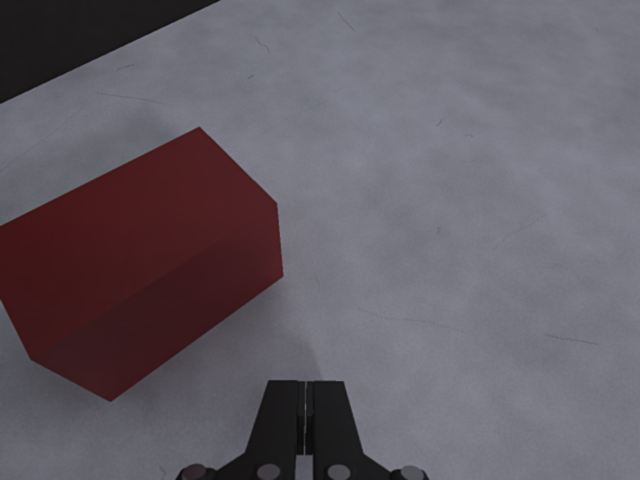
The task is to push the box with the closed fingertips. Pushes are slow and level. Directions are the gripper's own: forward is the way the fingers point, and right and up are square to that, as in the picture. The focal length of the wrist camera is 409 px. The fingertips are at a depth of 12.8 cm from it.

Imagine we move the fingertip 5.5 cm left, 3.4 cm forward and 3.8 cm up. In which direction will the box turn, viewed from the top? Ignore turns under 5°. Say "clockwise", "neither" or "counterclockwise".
counterclockwise

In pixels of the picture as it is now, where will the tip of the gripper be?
[163, 254]

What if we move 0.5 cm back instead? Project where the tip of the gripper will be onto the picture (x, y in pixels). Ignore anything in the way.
[305, 408]

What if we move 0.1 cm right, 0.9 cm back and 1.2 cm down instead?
[309, 452]
